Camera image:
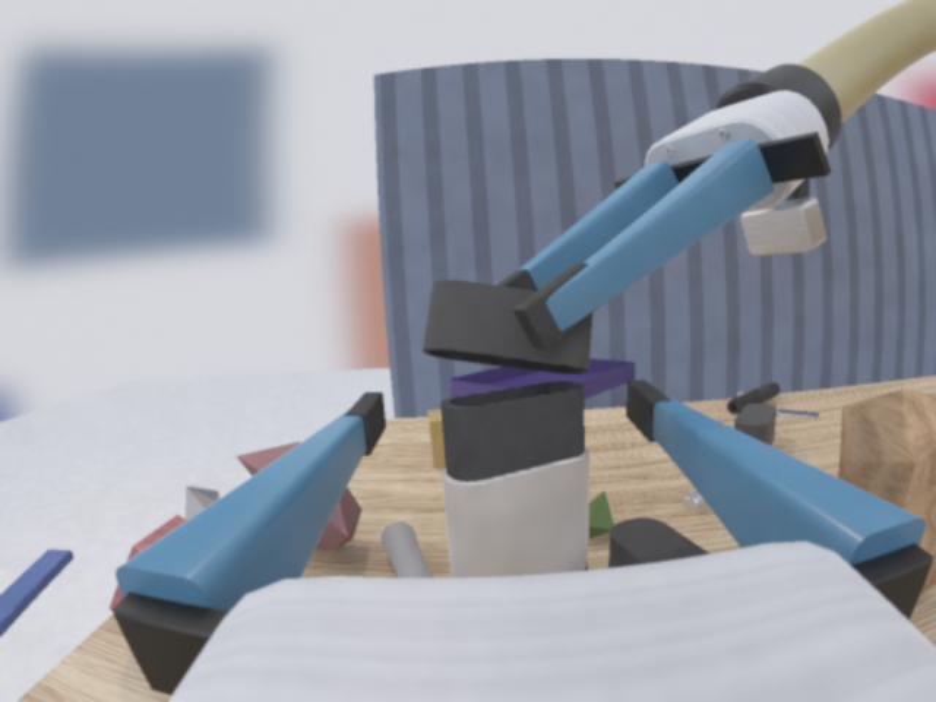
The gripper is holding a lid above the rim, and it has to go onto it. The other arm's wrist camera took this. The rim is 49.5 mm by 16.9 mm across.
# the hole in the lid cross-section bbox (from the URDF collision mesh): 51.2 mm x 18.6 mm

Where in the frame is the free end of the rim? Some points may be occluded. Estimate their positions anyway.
(515, 393)
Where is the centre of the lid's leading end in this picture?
(505, 362)
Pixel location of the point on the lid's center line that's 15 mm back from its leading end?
(510, 318)
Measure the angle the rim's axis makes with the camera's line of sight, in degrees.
77
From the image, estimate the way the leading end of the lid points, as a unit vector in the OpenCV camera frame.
[-0.12, 0.98, -0.15]
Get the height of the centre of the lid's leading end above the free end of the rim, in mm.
9.3
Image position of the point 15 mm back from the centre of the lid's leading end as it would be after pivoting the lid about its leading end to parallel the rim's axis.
(503, 317)
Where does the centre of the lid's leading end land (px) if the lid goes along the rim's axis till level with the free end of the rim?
(507, 390)
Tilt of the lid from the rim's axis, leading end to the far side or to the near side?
near side
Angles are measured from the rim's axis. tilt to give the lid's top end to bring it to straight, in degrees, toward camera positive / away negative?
+18°
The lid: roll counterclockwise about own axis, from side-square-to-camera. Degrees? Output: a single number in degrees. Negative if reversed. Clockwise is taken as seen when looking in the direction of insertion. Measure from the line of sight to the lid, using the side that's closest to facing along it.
6
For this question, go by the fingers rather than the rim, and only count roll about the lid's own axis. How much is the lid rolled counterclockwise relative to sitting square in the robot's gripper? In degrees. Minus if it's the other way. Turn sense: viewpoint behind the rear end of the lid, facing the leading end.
-22
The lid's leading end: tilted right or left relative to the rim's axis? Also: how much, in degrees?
9 degrees left
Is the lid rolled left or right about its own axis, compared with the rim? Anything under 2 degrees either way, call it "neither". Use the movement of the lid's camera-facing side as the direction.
left
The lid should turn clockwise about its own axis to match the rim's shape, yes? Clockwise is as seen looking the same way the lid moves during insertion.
no
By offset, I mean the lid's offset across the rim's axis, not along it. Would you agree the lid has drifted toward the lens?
No
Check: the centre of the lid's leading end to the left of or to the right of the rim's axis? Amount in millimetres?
2.6 mm left
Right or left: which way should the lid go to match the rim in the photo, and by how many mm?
Right, 2.6 mm
